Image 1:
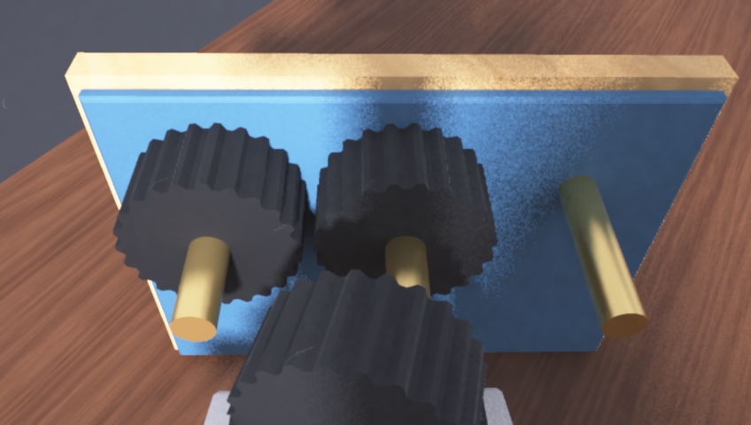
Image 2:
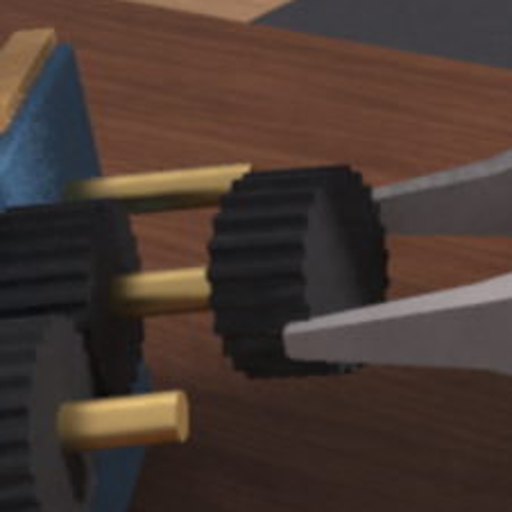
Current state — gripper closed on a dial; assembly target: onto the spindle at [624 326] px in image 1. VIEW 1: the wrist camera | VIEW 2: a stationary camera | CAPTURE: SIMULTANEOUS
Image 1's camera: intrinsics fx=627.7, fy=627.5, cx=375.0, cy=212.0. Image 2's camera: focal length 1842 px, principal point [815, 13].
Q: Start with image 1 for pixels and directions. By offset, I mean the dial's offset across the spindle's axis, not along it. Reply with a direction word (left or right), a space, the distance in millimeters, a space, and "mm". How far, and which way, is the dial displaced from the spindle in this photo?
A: left 39.6 mm
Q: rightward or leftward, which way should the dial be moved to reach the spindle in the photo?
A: rightward
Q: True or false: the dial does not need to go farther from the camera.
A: False
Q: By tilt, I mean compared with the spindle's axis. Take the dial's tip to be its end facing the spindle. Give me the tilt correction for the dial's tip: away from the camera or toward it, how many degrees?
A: Toward the camera, 9.7°
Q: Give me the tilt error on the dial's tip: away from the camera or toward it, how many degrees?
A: Away from the camera, 9.7°
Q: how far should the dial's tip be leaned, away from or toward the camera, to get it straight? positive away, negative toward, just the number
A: -9.7°
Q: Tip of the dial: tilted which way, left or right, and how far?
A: 11.7° to the right
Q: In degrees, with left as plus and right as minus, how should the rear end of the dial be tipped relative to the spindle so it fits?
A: -11.7°
